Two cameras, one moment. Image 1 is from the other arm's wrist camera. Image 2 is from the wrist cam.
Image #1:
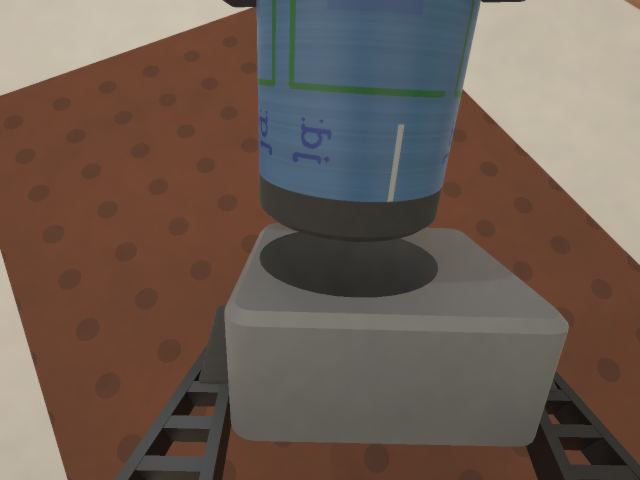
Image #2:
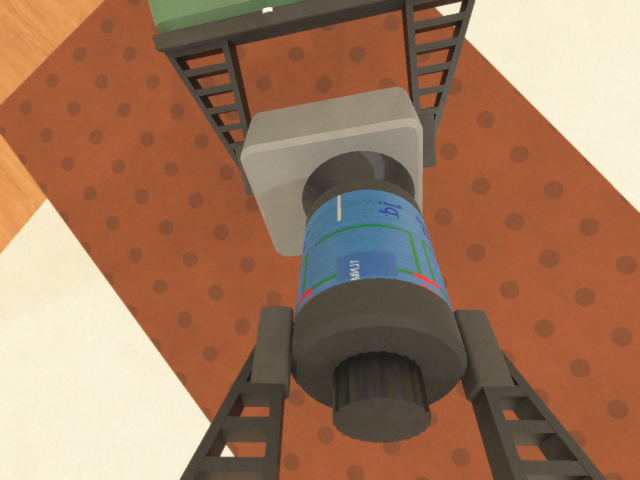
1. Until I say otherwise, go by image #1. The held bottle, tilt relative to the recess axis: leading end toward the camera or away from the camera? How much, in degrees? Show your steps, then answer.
If it were straight, the held bottle would be seen about 76° from end-on
It's seen about 70° from end-on
Its back end leans 76 - 70 = 6° toward the camera, so its leading end points away from the camera
Answer: Away, 6°
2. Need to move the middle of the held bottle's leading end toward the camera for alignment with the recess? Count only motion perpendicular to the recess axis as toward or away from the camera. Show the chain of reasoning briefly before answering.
Image #1: leading end at [346, 208], recess at [347, 255]
Image #2: leading end at [363, 226], recess at [357, 200]
Let g be the gap along the axis, d the offset away from image #1's camera, and s the offset to the right in image #1
s ≈ -1.2 mm
In image #1 it looks 13.1 mm out along the axis: 0.93 g + 0.37 d = 13.1
In image #2 it looks 11.0 mm out along the axis: 0.62 g + 0.78 d - 0.06 s = 11.0
Solving: g = 12.4 mm, d = 4.1 mm
Answer: Yes
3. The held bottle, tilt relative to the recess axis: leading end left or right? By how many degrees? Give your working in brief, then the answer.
Leading end at [346, 208]
30 mm back along its center line: [357, 92]
If it were straight, that would be at [353, 92]
The difference has a component of 3.5 px right
At about 4.03 px/mm, that's 3.5 / 4.03 = 0.9 mm
Its back end leans asin(0.9 / 30) = 2° that way, so its leading end points left
Answer: Left, 2°
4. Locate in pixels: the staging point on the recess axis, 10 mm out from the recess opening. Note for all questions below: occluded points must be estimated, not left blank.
[349, 221]
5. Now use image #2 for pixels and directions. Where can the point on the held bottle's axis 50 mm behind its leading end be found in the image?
[372, 323]
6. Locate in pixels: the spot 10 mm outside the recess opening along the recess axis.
[359, 215]
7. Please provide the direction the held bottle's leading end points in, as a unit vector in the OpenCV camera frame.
[0.04, -0.63, 0.78]
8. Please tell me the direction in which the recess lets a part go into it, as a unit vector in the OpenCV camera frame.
[0.01, -0.69, 0.72]
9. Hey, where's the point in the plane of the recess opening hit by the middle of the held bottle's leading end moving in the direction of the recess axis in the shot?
[360, 207]
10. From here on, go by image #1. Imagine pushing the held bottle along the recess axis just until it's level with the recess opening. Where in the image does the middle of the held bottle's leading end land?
[343, 249]
